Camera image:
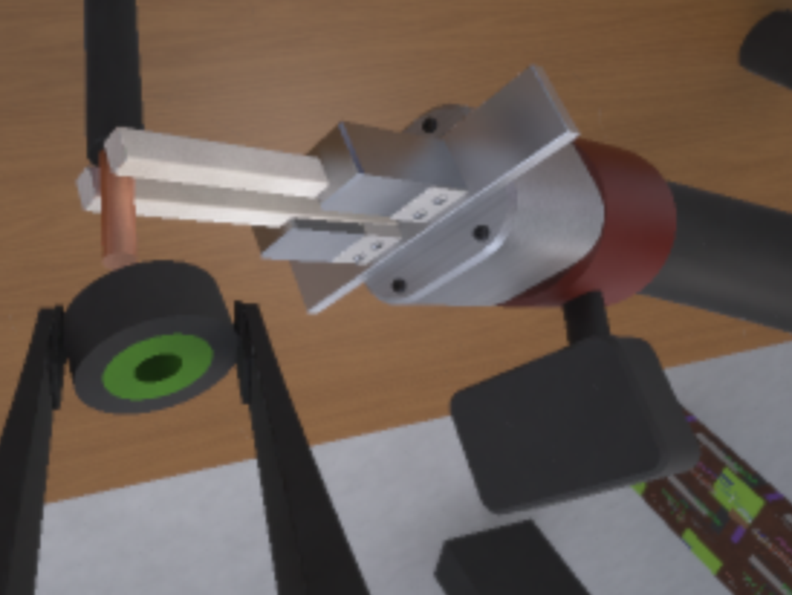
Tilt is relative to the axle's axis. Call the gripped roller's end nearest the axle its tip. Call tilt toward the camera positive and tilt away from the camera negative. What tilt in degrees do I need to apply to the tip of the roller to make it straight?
+9°

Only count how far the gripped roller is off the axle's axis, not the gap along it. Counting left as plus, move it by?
4 mm

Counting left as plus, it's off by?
-4 mm

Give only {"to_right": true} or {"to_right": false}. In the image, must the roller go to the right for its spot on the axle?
{"to_right": false}

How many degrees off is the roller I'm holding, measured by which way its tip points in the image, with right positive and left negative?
-12°
